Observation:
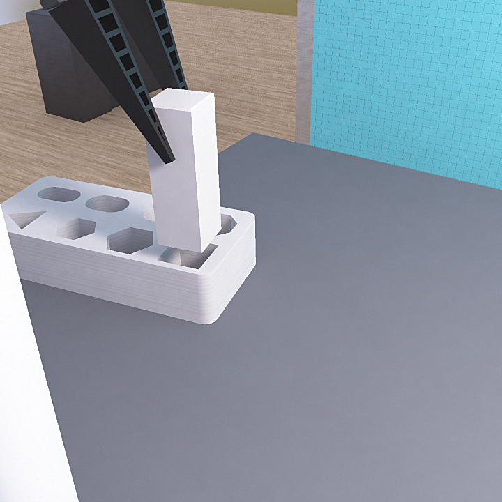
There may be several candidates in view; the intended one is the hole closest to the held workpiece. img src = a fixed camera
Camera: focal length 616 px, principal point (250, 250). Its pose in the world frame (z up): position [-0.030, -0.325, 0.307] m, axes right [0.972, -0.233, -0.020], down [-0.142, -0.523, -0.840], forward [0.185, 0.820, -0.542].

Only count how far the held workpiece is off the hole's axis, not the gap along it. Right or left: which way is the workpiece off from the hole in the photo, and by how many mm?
Right, 2.7 mm

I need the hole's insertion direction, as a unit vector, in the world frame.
[0.00, 0.00, -1.00]

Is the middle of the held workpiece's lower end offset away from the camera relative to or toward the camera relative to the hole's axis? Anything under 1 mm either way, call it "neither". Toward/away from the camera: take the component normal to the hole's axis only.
toward

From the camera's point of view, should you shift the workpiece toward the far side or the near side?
The far side

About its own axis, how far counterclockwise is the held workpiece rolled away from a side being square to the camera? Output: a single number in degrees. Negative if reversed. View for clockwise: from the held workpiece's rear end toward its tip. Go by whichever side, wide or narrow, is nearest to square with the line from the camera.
-28

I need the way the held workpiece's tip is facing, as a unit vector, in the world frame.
[0.00, 0.00, -1.00]

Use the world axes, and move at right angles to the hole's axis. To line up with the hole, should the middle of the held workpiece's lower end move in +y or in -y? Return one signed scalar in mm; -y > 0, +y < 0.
-4.4

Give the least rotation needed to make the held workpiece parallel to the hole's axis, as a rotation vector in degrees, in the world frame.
[0, 0, 0]

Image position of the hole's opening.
(188, 252)

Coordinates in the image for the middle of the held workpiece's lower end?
(190, 237)

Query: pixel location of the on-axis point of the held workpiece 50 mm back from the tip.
(185, 178)

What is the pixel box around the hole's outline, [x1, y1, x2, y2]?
[156, 236, 218, 269]

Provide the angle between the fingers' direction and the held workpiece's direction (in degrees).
24°

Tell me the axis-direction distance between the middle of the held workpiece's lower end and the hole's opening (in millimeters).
15.6 mm

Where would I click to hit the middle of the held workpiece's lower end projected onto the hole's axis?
(186, 235)

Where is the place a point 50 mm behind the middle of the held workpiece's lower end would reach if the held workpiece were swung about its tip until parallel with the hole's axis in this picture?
(185, 178)

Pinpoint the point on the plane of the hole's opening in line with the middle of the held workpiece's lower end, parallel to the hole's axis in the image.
(191, 255)
